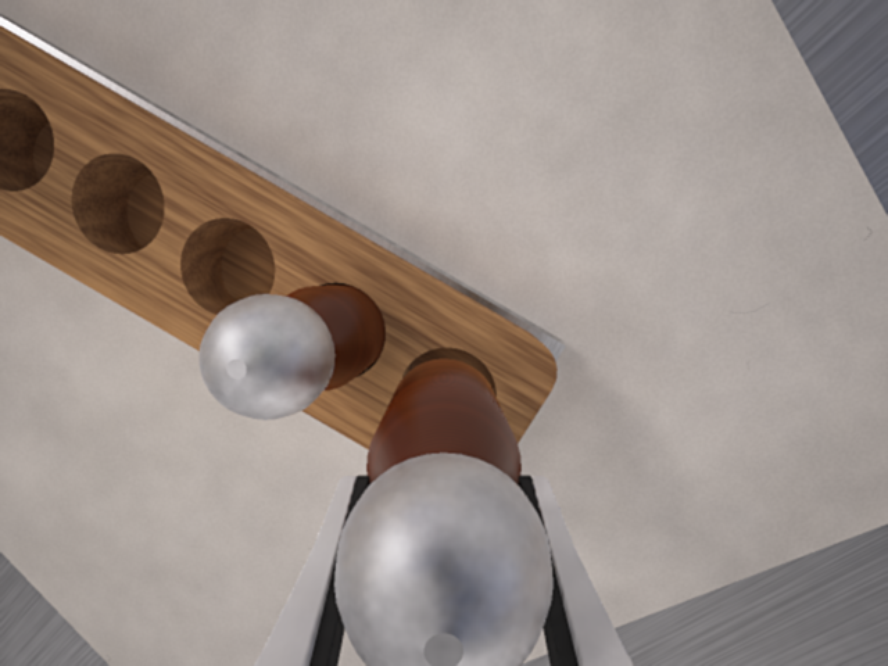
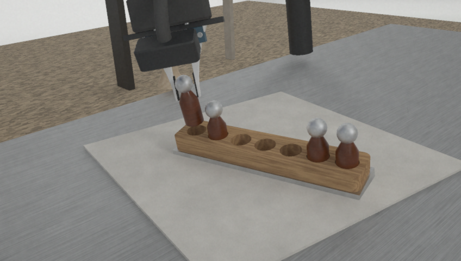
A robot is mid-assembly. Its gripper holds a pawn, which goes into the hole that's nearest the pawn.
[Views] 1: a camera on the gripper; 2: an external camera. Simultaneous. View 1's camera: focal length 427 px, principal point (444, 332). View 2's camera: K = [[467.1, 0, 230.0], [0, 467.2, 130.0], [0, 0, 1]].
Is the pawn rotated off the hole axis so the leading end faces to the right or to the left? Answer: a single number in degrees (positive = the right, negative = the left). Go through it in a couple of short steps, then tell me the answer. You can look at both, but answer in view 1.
Leading end at (444, 410)
50 mm back along its center line: (443, 567)
If it were straight, that would be at (405, 573)
The difference has a component of 36.2 px to the right
At about 10.96 px/mm, that's 36.2 / 10.96 = 3.3 mm
Its back end leans asin(3.3 / 50) = 4° that way, so its leading end points to the left
Answer: -4
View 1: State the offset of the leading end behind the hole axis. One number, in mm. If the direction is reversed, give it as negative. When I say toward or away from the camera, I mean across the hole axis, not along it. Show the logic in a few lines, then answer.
View 1: leading end at (444, 410), hole at (447, 396)
View 2: leading end at (194, 121), hole at (196, 130)
Let g be the gap along the axis, d the offset away from view 1's camera, and s the offset to the right in view 1
s ≈ 0.1 mm
In view 1 it looks 3.0 mm out along the axis: 0.27 g + 0.96 d = 3.0
In view 2 it looks 9.9 mm out along the axis: 0.86 g + 0.46 d + 0.2 s = 9.9
Solving: g = 11.6 mm, d = -0.1 mm
Answer: -0.1
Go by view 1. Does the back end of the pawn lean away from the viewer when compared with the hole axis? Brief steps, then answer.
If it were straight, the pawn would be seen about 18° from end-on
It's seen about 16° from end-on
Its back end leans 18 - 16 = 2° toward the viewer, so its leading end points away from the viewer
Answer: No
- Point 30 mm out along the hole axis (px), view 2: (192, 107)
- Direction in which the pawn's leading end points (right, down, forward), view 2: [0.20, 0.83, 0.52]
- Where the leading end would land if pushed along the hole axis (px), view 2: (196, 130)
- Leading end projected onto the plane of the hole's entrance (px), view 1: (447, 395)
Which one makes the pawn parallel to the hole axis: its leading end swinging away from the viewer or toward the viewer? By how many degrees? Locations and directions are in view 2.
0 deg
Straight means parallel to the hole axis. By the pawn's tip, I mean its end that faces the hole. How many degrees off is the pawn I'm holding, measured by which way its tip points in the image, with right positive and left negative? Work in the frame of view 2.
4°
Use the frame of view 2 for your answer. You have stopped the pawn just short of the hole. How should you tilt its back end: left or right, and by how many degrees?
Right, 4°
